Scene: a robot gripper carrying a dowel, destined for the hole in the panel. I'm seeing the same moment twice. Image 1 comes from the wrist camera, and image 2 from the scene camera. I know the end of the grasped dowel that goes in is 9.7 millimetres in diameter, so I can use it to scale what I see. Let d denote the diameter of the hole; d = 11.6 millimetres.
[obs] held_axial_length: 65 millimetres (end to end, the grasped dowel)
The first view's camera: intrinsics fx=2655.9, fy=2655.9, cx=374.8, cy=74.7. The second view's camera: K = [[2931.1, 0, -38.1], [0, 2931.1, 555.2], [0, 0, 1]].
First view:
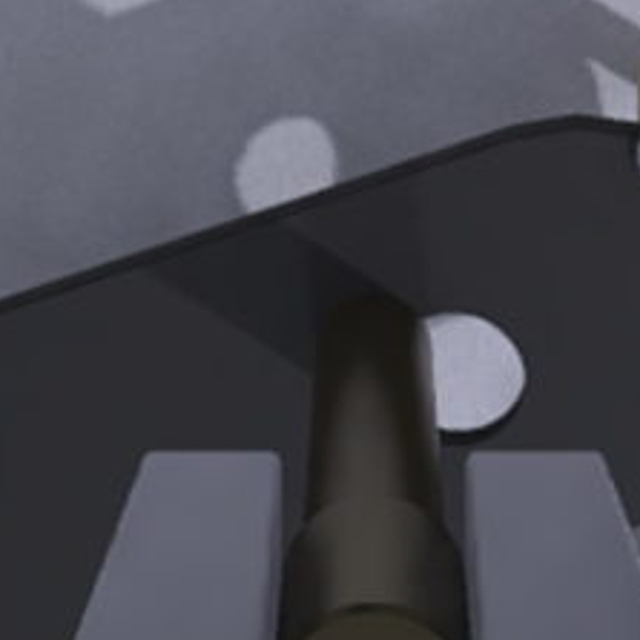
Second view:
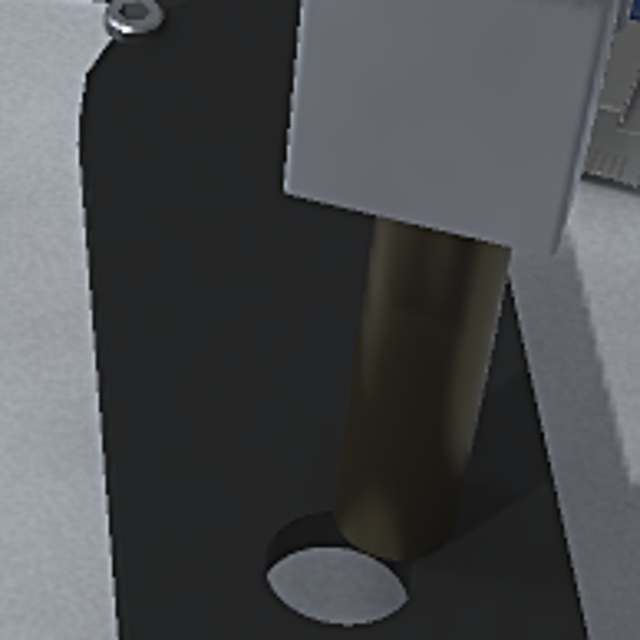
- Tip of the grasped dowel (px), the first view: [373, 350]
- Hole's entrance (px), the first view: [454, 380]
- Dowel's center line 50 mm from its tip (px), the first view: [373, 595]
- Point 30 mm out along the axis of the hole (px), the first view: [429, 518]
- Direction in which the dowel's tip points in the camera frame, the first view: [0.00, -0.21, 0.98]
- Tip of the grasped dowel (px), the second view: [395, 510]
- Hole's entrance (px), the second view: [340, 567]
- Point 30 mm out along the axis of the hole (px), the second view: [388, 278]
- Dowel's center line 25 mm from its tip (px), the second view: [432, 294]
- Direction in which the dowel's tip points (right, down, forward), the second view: [0.01, 0.60, 0.80]
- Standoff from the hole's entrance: 1 mm
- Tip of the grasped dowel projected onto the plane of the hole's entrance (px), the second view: [394, 515]
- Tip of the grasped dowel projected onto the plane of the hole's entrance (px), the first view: [374, 347]
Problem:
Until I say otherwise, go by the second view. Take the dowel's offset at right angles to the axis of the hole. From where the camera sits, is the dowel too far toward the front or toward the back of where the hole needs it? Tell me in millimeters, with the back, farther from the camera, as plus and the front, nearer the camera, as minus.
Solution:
+6 mm
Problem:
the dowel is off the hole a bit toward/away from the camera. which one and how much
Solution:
away, 6 mm
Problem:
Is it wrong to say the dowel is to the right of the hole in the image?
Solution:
No
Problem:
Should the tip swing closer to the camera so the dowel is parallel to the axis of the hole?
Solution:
Yes
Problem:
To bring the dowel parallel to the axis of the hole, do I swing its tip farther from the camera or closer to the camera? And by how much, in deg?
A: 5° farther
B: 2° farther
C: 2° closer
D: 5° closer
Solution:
D
